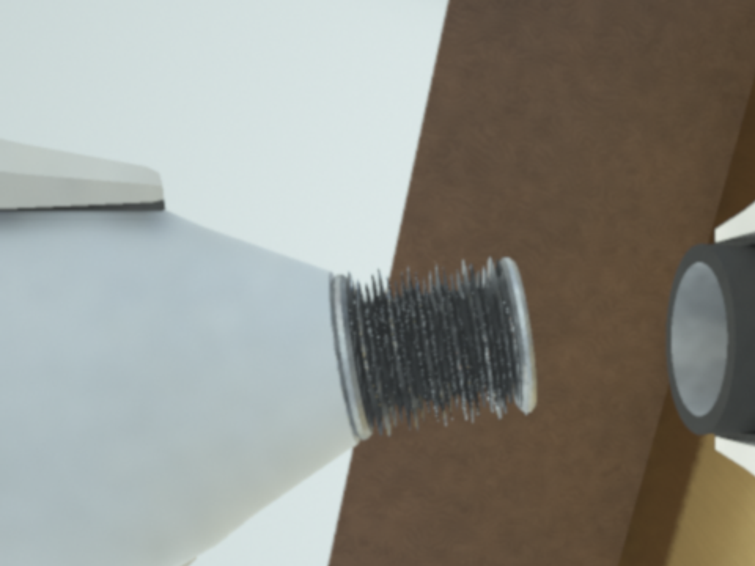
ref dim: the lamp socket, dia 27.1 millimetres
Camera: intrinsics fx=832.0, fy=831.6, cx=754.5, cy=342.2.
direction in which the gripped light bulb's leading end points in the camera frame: [0.92, -0.14, 0.36]
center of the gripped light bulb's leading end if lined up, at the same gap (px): (522, 338)
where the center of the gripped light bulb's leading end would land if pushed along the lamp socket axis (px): (698, 335)
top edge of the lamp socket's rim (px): (697, 262)
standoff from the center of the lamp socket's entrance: 30.2 mm
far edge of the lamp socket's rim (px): (671, 339)
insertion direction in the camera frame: [0.91, 0.00, 0.42]
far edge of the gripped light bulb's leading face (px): (515, 334)
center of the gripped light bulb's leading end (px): (523, 334)
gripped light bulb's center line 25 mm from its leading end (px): (352, 357)
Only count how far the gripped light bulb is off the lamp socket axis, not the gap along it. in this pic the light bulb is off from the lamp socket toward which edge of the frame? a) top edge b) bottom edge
a
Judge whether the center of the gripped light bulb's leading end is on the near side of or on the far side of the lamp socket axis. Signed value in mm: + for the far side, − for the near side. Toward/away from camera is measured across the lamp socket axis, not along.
-0.6
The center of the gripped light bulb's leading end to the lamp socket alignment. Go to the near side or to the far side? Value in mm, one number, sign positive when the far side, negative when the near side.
0.6
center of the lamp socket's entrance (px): (697, 339)
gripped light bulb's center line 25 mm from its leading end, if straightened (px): (350, 333)
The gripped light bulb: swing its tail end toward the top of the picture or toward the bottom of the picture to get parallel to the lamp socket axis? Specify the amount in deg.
up, 8°
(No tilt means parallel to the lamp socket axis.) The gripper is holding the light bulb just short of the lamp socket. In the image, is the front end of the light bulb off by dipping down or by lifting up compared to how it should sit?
up
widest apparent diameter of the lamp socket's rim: 153 px
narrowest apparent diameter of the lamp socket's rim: 55 px
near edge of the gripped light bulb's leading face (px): (531, 335)
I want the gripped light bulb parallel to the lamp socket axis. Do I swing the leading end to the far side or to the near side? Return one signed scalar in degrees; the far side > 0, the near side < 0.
4
